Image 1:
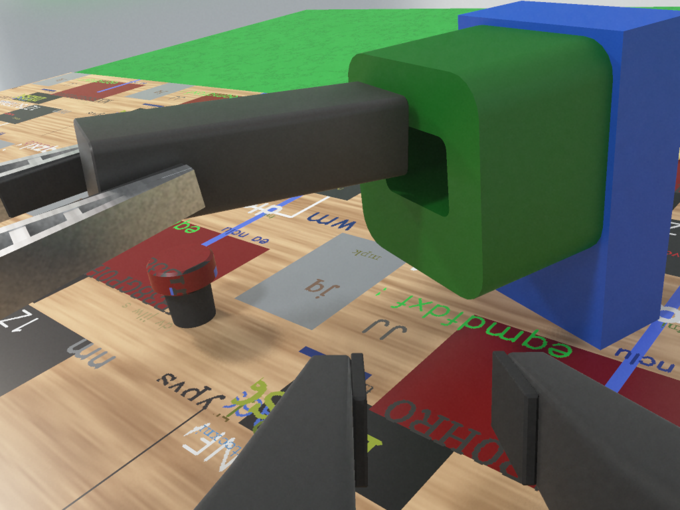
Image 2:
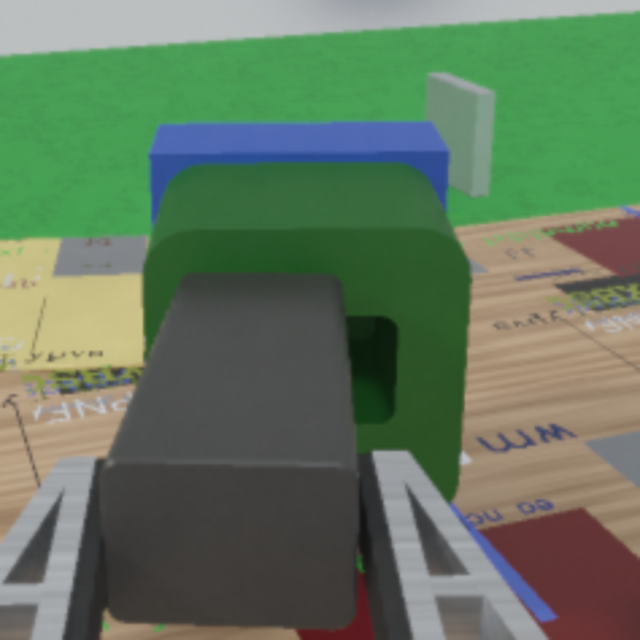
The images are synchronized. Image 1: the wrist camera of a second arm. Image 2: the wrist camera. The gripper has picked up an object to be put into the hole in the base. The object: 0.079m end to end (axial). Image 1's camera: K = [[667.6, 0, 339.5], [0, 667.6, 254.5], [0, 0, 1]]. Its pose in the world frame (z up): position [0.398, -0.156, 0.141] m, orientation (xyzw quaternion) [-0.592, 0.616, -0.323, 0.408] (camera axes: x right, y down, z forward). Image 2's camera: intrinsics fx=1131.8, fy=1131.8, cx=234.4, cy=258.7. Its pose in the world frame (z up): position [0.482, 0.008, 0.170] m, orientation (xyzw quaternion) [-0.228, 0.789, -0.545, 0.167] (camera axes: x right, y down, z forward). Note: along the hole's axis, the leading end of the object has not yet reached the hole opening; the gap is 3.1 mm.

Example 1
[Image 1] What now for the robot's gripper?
Tilt the object's rear end 6.1 degrees down in the image, pivoting on its leading end. Move the object 13.3 mm down in the image and 5.6 mm closer to the camera. Then guide it straight in.
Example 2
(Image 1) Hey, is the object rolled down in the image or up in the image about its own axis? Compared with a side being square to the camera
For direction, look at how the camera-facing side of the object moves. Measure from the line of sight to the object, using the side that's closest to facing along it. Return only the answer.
Down
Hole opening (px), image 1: (413, 166)
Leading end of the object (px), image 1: (381, 126)
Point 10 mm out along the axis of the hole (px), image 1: (383, 176)
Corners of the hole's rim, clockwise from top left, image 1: (379, 116), (445, 138), (449, 220), (386, 188)
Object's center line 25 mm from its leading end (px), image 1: (300, 139)
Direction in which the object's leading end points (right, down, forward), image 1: [0.89, -0.22, 0.40]
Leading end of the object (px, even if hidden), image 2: (260, 329)
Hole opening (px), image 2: (314, 371)
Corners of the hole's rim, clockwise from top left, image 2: (231, 316), (398, 316), (394, 424), (233, 424)
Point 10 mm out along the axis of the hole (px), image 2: (317, 396)
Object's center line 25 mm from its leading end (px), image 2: (253, 378)
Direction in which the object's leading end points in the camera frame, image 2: [0.07, -0.26, 0.96]
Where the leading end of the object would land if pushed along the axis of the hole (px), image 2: (260, 322)
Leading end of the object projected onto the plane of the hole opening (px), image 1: (390, 123)
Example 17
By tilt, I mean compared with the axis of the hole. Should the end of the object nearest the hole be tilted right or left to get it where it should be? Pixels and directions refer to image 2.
left
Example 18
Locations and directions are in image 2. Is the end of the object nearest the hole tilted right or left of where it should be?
right
